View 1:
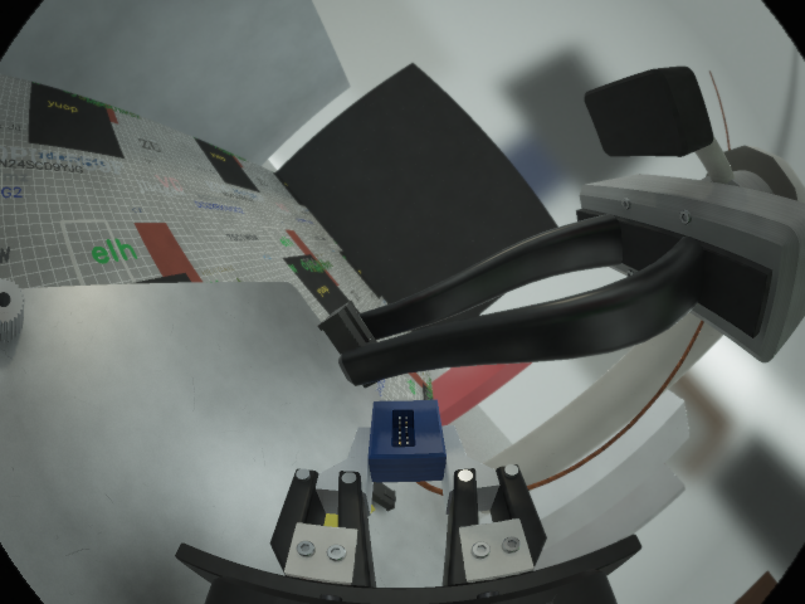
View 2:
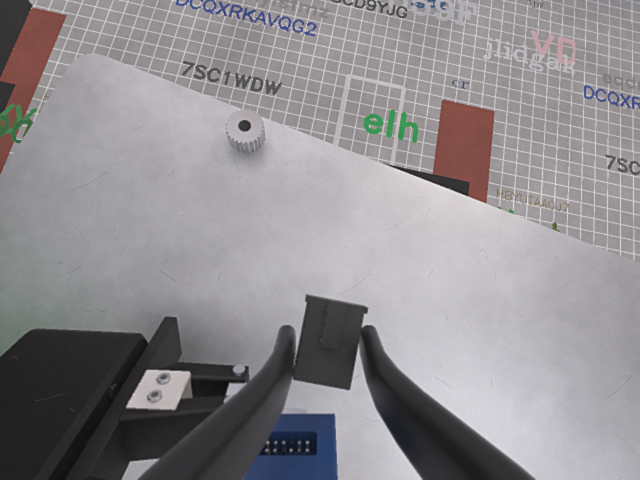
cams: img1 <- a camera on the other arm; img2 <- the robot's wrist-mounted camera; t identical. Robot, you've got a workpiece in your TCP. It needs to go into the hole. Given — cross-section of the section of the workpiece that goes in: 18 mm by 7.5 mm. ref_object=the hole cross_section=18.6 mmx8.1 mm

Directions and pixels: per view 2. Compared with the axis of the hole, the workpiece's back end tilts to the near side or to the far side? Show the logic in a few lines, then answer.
If it were straight, the workpiece would be seen about 43° from end-on
It's seen about 75° from end-on
Its back end leans 75 - 43 = 32° to the far side, so its leading end points to the near side
So: far side
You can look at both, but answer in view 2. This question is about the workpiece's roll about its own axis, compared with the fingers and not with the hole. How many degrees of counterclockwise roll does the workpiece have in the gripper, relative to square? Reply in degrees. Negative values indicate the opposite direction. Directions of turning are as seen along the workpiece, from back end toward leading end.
3
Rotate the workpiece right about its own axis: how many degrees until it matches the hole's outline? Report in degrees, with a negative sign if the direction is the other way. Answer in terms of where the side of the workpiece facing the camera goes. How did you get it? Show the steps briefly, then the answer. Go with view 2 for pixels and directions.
Across its leading end, its midline runs from [292, 376] to [348, 387]
Matched to the hole, that would run from [292, 376] to [348, 387]
So it's rolled about 0°
So: 0
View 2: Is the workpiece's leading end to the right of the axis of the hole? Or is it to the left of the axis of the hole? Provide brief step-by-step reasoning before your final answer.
Leading end at [320, 381], hole at [287, 443]
Gap along the axis ≈ 17.0 mm
Pushed straight in, it lands at [320, 419]
Its miss has a component of 34.1 px right
Scale that way ≈ 3.12 px/mm
Offset = 34.1 / 3.12 = 10.9 mm
So: right
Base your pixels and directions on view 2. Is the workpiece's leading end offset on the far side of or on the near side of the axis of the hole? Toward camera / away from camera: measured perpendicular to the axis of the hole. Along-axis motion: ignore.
far side
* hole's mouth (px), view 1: [403, 427]
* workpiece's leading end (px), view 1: [377, 372]
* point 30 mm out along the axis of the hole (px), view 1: [401, 357]
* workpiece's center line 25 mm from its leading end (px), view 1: [336, 313]
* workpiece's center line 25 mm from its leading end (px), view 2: [335, 302]
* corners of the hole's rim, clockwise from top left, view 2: [259, 431], [317, 431], [316, 455], [255, 455]
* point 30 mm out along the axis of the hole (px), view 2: [282, 371]
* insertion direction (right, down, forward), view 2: [0.00, 0.90, 0.44]
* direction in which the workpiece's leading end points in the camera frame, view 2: [-0.19, 0.98, -0.09]
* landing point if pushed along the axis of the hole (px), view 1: [380, 407]
